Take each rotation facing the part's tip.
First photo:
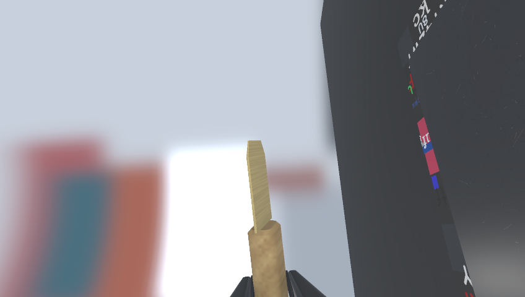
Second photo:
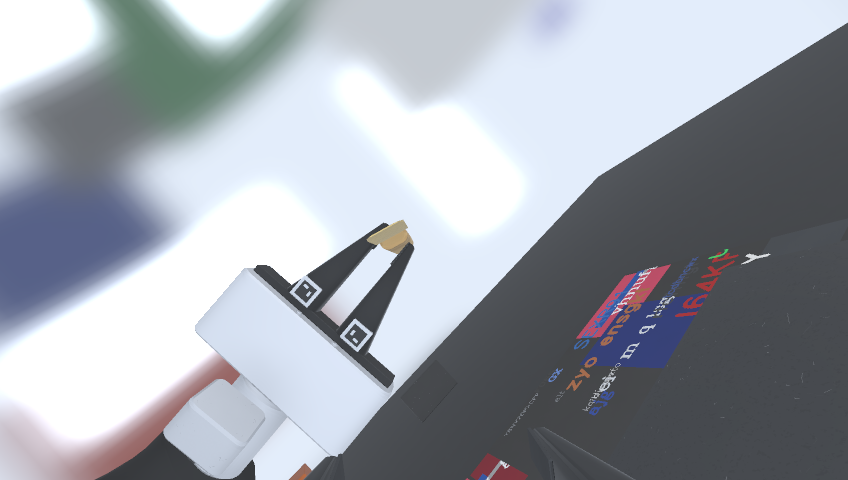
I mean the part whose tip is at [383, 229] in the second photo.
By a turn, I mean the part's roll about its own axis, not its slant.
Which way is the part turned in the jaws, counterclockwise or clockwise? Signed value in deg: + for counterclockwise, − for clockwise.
-21
